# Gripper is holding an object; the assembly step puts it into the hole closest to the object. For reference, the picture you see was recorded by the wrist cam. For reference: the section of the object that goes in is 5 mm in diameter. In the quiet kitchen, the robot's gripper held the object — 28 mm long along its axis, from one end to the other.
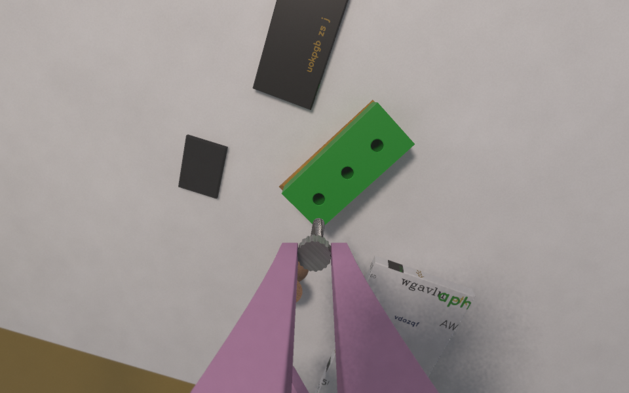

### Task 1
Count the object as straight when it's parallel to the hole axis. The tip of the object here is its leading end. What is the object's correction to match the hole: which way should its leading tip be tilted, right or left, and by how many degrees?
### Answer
Left, 3 degrees
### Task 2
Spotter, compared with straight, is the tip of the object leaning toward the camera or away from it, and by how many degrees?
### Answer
Toward the camera, 6°
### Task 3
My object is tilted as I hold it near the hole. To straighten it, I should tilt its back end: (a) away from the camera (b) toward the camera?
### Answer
b
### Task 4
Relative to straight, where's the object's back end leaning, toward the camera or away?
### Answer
It's leaning away from the camera.
